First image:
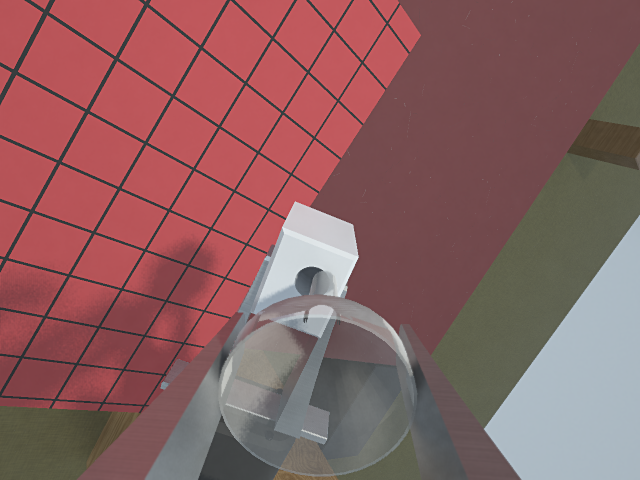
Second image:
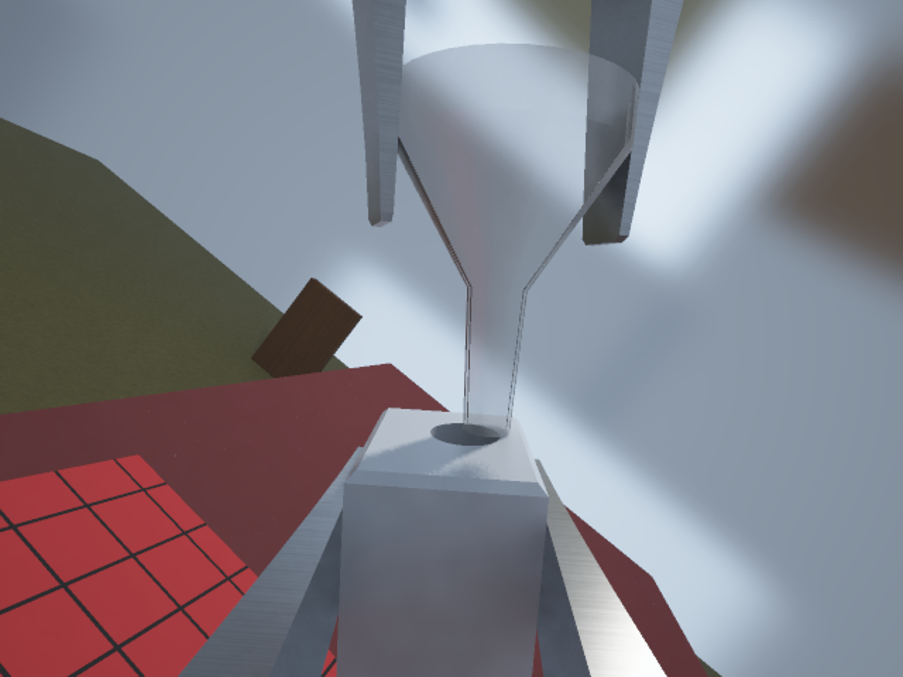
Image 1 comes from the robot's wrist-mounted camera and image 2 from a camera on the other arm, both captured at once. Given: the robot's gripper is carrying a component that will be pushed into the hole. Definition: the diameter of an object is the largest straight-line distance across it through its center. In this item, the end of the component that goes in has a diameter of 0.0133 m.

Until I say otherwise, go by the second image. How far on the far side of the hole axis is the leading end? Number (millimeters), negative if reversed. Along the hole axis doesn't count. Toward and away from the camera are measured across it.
3.0
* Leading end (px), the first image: [324, 281]
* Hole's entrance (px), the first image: [312, 282]
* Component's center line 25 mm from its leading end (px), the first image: [322, 310]
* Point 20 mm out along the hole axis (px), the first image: [309, 304]
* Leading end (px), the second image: [486, 429]
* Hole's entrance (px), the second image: [465, 433]
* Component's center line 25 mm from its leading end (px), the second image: [494, 320]
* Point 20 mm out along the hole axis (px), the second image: [471, 344]
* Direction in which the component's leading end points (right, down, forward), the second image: [-0.07, 0.99, 0.13]
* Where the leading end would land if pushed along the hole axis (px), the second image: [486, 431]
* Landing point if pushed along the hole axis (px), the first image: [324, 281]
